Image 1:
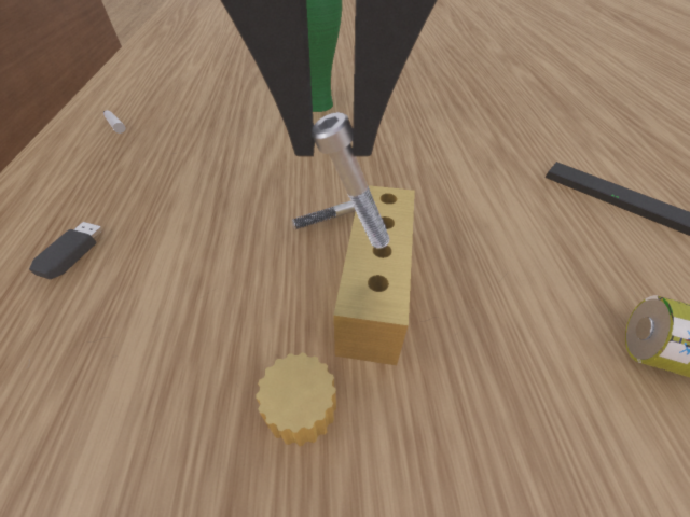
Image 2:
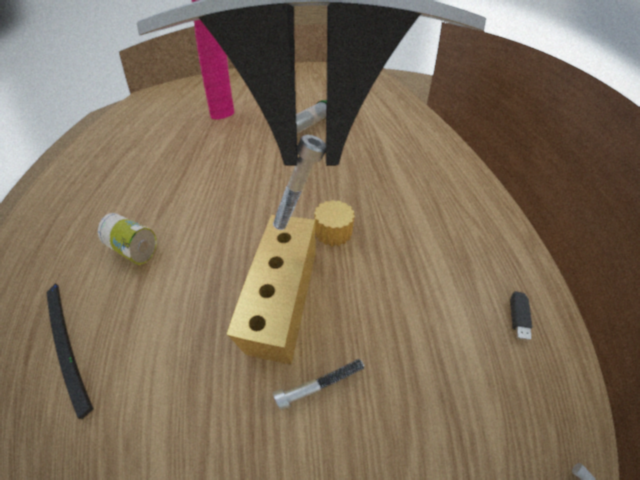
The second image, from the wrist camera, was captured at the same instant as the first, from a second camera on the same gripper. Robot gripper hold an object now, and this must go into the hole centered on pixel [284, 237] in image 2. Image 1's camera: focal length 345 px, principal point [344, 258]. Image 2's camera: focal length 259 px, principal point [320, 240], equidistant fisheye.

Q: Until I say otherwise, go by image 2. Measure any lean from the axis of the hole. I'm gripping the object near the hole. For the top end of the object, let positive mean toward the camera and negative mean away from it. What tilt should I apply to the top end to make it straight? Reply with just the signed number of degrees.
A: -5
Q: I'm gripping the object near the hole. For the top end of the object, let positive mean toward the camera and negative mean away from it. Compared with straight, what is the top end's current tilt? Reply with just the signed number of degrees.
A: 5
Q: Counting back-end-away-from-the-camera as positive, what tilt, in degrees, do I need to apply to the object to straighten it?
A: 5 degrees
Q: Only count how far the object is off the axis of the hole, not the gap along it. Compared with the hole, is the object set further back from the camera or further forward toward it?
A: Further forward
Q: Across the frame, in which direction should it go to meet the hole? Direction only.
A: right
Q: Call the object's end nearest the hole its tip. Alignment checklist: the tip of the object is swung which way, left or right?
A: left
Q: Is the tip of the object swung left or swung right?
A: It's swung left.
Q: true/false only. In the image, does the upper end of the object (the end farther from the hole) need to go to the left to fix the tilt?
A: true
